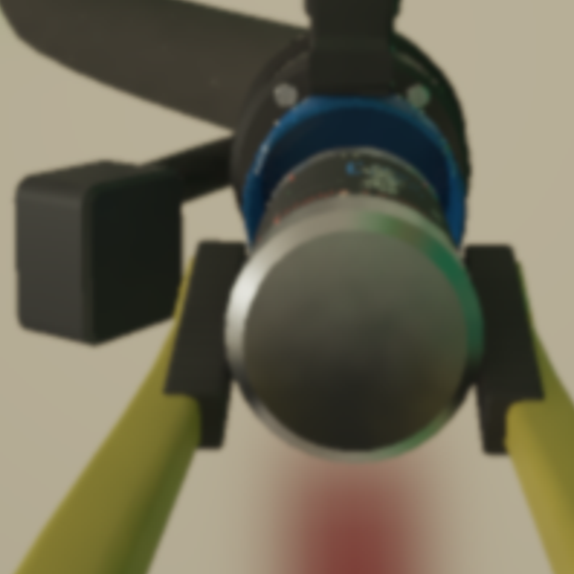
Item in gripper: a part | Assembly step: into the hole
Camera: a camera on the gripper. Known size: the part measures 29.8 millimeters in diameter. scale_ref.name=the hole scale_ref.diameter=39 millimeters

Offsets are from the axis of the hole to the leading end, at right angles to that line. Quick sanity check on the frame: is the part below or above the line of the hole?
Above
